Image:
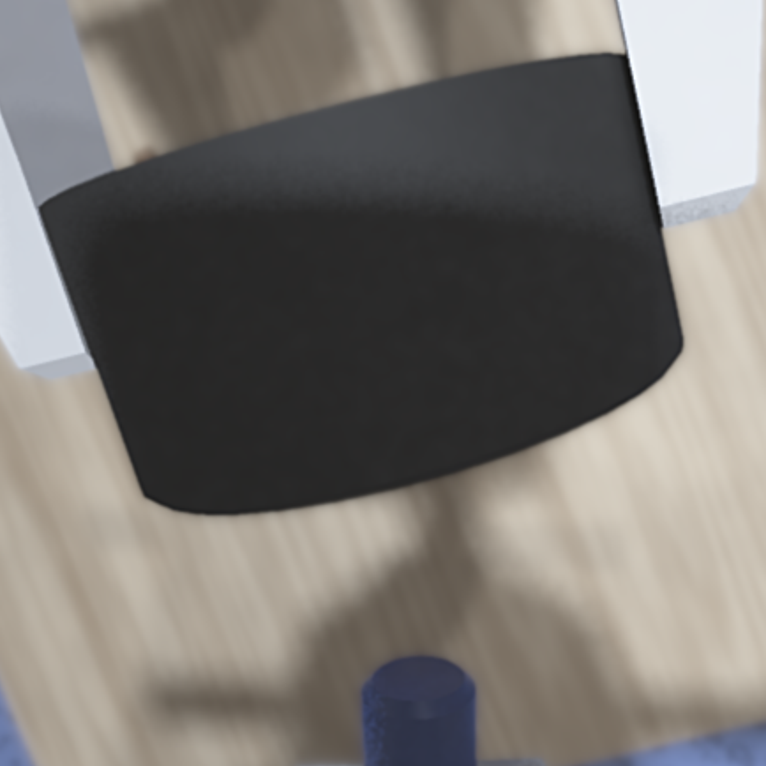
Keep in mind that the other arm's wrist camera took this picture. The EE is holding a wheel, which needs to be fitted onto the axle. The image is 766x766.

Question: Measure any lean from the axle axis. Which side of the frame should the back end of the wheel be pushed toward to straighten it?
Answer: Right
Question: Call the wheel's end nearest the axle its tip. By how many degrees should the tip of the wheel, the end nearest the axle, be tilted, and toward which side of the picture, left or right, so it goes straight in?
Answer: 14° to the left
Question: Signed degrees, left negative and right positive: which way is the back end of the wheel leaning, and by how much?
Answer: -14°
